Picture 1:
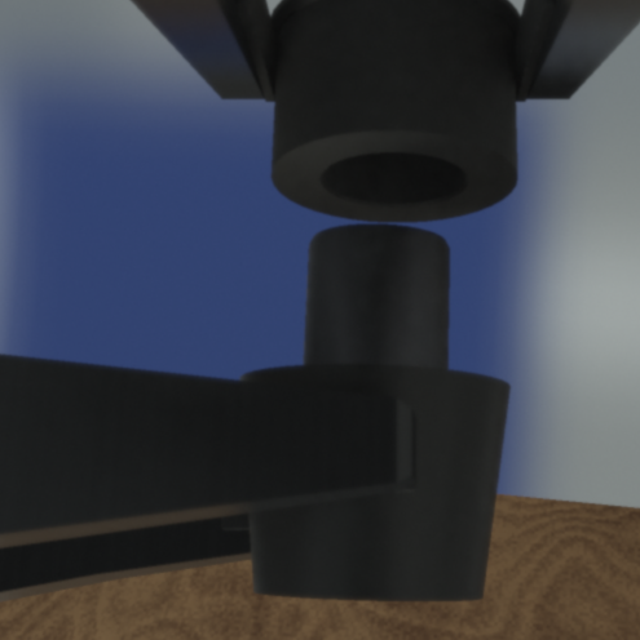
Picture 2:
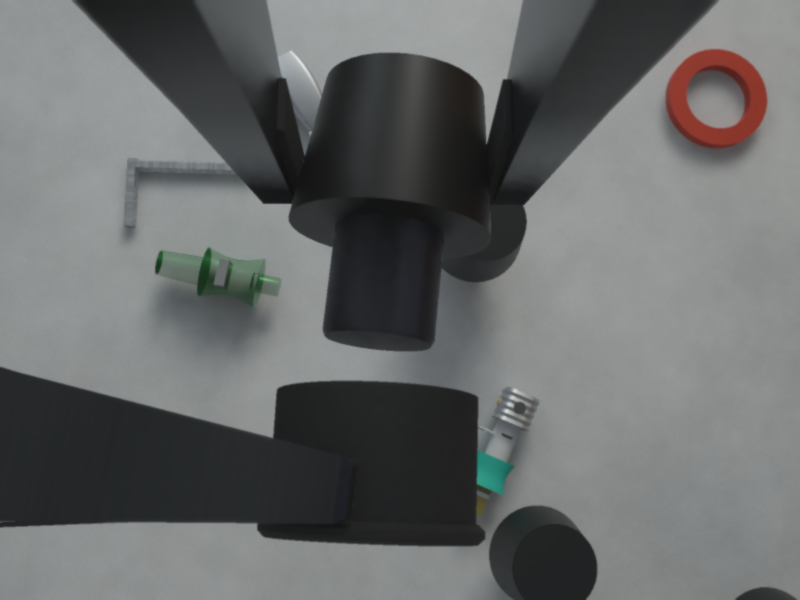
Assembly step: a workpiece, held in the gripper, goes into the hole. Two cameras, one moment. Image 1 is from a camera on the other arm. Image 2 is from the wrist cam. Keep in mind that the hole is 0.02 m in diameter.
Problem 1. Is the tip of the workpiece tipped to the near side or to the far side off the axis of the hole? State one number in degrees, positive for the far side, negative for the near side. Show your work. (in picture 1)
If it were straight, the workpiece would be seen about 71° from end-on
It's seen about 75° from end-on
Its tail end leans 75 - 71 = 4° to the far side, so its tip points to the near side
Answer: -4
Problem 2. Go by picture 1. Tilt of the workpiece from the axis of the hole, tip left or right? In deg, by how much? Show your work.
Tip at [379, 242]
30 mm back along its center line: [372, 462]
If it were straight, that would be at [376, 460]
The difference has a component of 3.9 px left
At about 7.66 px/mm, that's 3.9 / 7.66 = 0.5 mm
Its tail end leans asin(0.5 / 30) = 1° that way, so its tip points right
Answer: 1° right
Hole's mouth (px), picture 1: [394, 181]
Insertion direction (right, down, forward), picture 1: [0.01, -0.95, 0.31]
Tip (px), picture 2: [377, 341]
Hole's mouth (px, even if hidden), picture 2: [377, 395]
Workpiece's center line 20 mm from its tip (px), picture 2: [389, 230]
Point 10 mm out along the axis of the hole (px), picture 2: [380, 338]
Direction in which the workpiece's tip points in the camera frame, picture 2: [-0.10, 0.97, -0.21]
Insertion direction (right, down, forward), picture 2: [-0.04, 0.97, -0.24]
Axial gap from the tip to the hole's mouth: 9.1 mm
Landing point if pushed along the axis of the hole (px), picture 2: [375, 394]
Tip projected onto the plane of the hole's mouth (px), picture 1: [380, 180]
